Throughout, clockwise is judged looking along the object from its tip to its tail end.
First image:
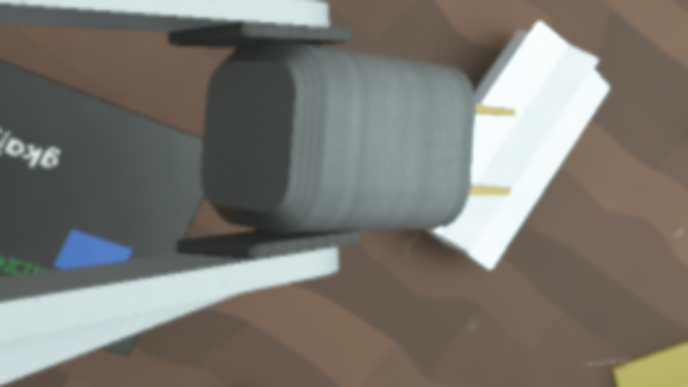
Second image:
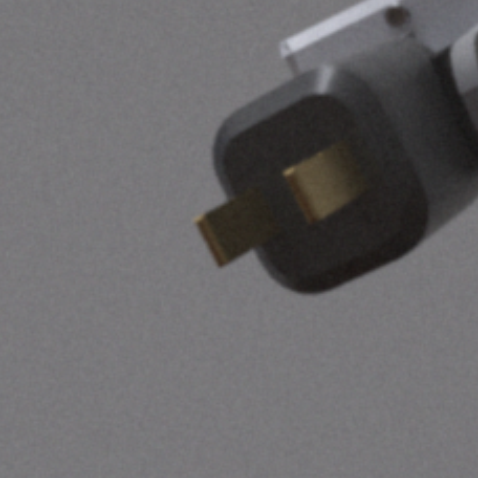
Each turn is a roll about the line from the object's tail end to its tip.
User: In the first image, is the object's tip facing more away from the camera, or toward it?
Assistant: away

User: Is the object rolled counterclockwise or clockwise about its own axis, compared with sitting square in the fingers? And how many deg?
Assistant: counterclockwise, 3.0 degrees
